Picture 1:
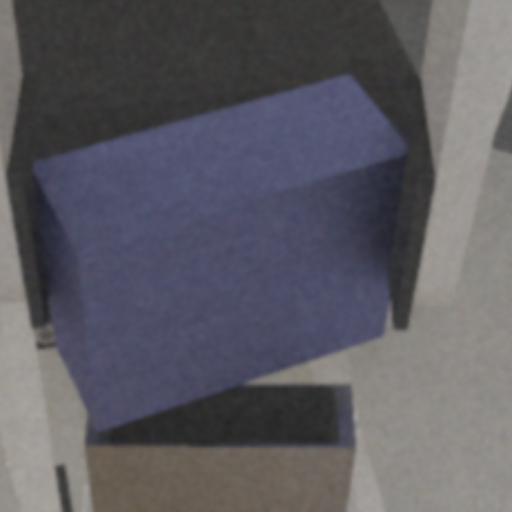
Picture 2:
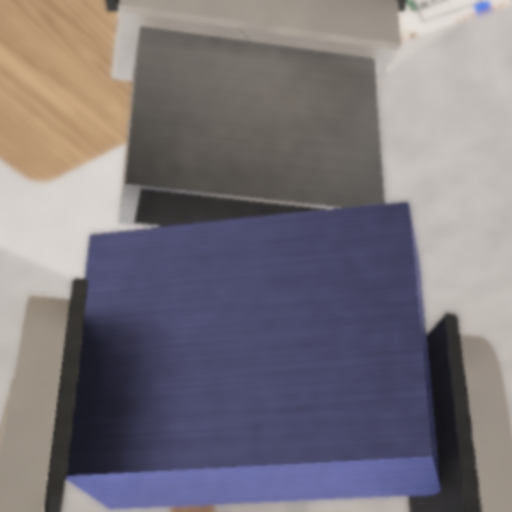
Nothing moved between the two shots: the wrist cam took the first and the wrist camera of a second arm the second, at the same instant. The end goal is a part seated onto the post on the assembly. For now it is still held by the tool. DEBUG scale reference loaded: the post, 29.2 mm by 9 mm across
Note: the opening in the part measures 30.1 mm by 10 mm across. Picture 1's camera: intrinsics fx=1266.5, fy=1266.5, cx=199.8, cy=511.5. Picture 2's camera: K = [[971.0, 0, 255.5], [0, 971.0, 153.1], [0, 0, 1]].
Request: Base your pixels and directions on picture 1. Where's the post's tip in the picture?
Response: [220, 414]
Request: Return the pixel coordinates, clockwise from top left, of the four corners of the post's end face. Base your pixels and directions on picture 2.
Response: [124, 183], [386, 212], [362, 249], [117, 223]
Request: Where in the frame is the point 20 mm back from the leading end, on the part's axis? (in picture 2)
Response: [256, 433]
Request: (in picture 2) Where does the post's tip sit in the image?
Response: [250, 218]
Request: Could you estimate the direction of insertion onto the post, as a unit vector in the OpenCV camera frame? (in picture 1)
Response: [0.01, 0.58, 0.81]
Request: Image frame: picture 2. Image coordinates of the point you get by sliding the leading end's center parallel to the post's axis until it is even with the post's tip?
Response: [258, 196]
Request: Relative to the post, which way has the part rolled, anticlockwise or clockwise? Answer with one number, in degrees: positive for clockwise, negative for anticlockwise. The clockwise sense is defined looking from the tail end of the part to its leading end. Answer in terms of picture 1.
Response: -24.2
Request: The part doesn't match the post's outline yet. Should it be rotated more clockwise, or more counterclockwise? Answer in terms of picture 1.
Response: It should be rotated more clockwise.
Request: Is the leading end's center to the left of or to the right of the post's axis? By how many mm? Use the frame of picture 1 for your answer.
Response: 0 mm
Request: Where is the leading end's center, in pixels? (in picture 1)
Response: [220, 343]
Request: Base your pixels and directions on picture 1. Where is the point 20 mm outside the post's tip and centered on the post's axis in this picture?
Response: [221, 281]
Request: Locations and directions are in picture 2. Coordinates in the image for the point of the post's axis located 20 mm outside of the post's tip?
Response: [248, 390]
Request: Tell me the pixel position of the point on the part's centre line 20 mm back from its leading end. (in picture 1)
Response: [221, 198]
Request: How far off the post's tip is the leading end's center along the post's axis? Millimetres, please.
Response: 6 mm
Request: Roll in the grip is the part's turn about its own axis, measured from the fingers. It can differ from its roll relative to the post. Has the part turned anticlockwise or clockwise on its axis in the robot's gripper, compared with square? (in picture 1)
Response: Anticlockwise
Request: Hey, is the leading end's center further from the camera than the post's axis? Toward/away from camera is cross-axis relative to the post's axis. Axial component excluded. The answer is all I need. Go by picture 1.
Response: Yes
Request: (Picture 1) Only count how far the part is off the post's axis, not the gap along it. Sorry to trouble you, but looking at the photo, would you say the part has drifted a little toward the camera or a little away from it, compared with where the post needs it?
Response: away
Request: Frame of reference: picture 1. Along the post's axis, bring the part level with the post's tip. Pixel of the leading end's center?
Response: [219, 380]
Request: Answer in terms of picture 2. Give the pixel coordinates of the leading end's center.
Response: [257, 245]
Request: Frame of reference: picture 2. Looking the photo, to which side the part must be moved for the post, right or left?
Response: Left
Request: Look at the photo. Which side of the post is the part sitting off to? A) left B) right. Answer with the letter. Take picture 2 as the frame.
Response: B
